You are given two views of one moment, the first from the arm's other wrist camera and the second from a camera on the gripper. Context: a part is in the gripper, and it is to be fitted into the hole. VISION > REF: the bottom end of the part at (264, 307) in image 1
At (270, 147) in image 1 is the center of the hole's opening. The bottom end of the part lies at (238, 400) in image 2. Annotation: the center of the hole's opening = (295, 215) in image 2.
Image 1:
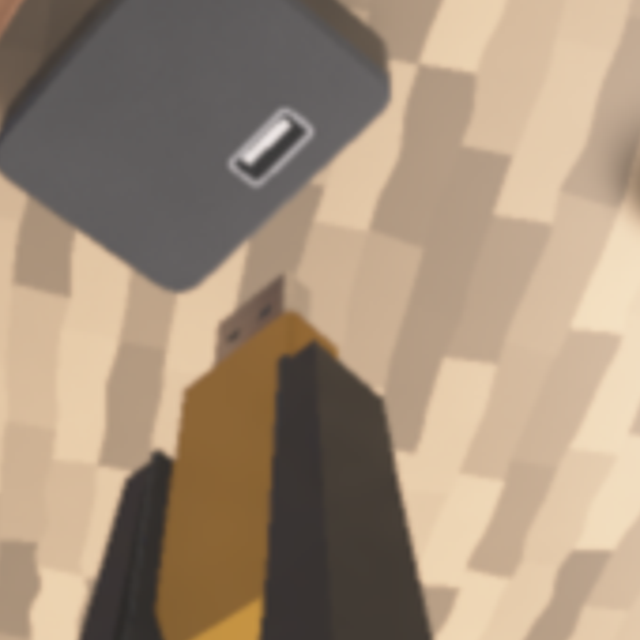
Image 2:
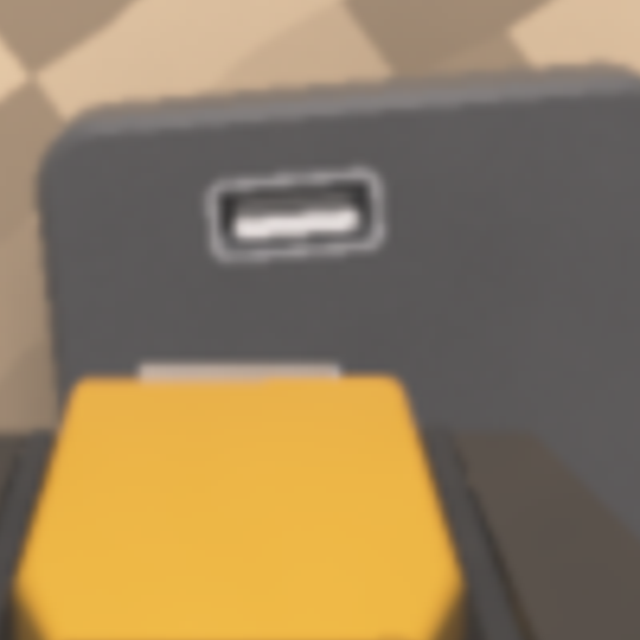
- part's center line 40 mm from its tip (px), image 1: (249, 547)
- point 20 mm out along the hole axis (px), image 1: (265, 216)
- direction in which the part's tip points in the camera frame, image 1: [-0.01, -0.61, 0.79]
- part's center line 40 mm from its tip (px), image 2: (239, 618)
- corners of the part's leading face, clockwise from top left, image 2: (138, 364), (337, 363), (337, 436), (139, 437)
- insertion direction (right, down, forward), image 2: [-0.01, -0.21, 0.98]
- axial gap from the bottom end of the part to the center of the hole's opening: 49.7 mm
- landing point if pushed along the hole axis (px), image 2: (237, 254)
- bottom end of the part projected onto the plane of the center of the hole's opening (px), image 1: (278, 116)
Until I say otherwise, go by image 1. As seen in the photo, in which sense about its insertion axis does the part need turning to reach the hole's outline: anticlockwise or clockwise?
anticlockwise
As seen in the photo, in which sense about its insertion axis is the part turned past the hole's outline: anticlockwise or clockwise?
clockwise
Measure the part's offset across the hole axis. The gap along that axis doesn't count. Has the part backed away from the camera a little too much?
No
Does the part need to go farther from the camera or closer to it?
Farther from the camera, by 5.7 mm.
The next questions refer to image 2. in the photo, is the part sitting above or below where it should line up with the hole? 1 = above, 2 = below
2
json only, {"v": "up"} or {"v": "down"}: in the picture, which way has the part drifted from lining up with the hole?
{"v": "down"}
